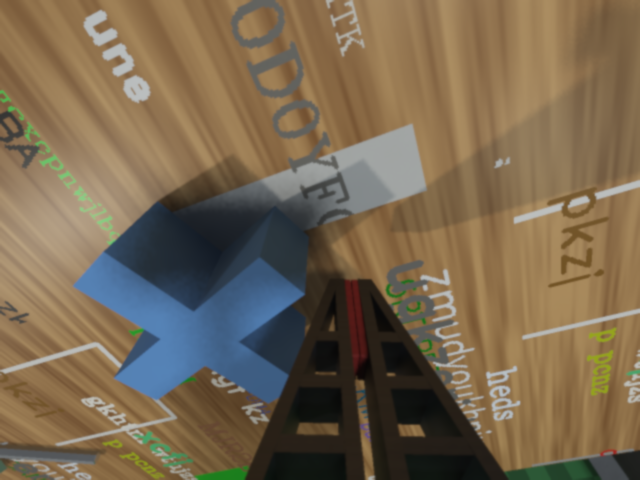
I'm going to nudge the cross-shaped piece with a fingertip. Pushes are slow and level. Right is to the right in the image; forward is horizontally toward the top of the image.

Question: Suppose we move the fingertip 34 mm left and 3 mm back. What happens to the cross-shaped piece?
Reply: It slides, and turns counterclockwise by about 25° (seen from above).
